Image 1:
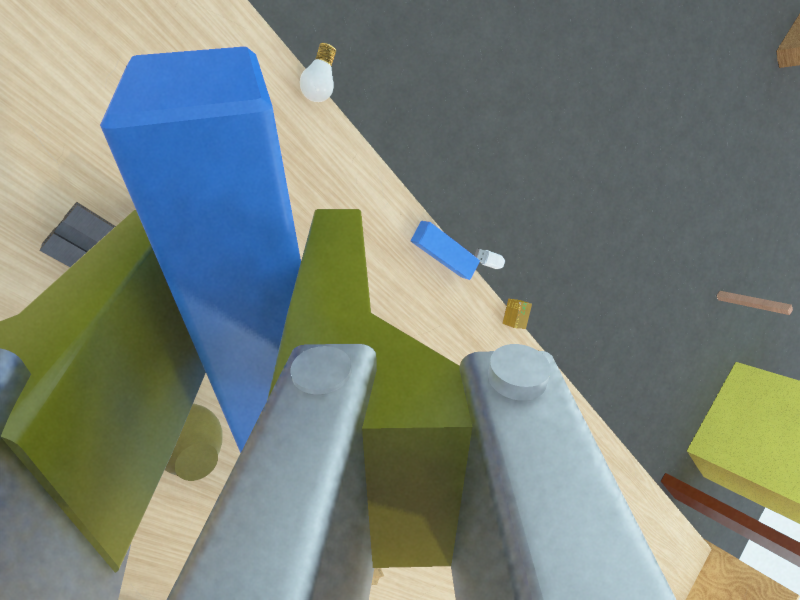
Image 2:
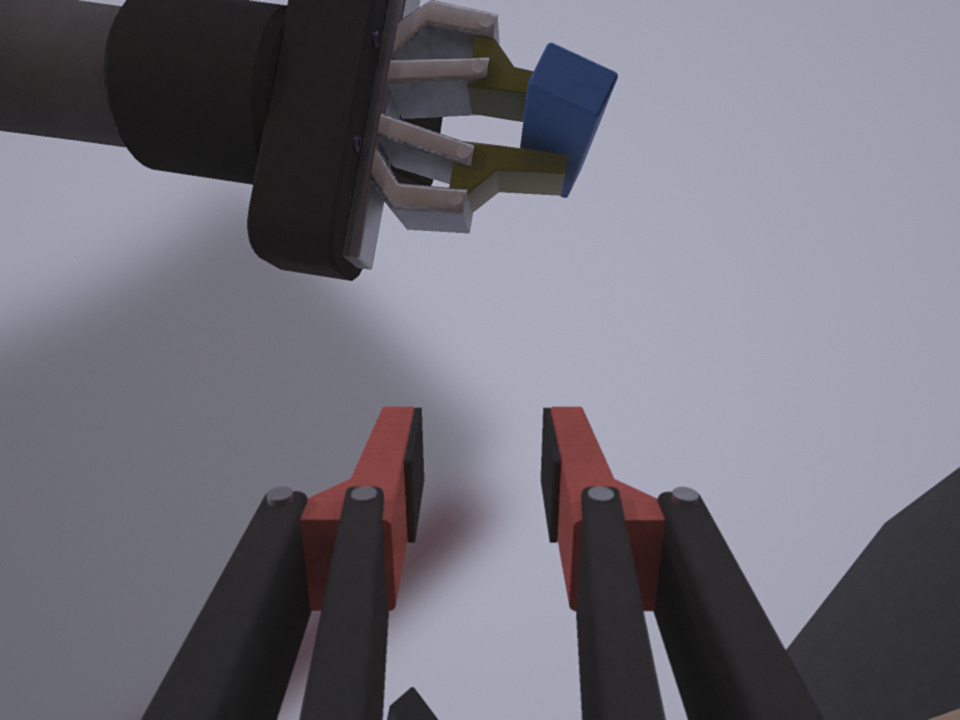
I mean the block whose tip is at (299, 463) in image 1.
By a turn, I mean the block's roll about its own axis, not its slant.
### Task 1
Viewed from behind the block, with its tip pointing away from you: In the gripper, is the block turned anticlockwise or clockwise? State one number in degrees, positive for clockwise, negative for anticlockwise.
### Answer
-16.3

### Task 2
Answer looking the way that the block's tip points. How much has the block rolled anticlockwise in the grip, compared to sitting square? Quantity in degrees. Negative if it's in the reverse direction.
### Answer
16.3
